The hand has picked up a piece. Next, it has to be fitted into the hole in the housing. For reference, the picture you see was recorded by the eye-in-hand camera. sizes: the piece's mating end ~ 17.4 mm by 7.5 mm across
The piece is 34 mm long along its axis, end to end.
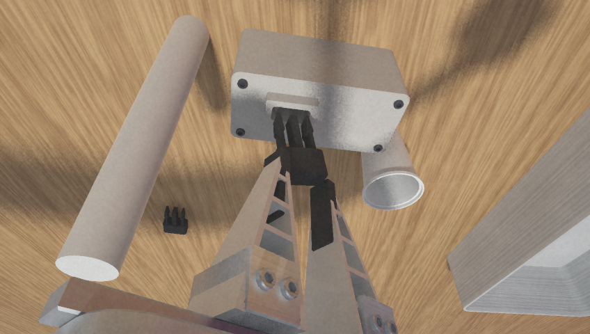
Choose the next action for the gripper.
Swing the piece's tail end 9.3 degrees left and 8.8 degrees to the near side, pivoting on its tip. Roll it 8.7 degrees counterclockwise, as seen from its tail end. Shift the piece 2.6 mm to the far side. Then guide it straight in.
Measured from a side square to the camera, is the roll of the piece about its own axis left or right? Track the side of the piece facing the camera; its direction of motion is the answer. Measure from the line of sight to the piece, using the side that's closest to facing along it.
Right
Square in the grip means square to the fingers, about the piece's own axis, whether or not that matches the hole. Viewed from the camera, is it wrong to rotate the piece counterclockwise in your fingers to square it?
Yes
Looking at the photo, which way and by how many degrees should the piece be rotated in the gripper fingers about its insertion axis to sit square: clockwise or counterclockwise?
clockwise, 27.5°
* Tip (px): [290, 119]
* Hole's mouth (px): [290, 115]
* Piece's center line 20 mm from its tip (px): [297, 154]
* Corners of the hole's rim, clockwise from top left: [272, 106], [310, 111], [307, 124], [270, 120]
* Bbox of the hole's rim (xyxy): [270, 106, 310, 124]
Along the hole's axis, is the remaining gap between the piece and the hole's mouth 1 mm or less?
No
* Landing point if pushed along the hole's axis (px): [291, 111]
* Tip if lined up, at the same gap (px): [290, 123]
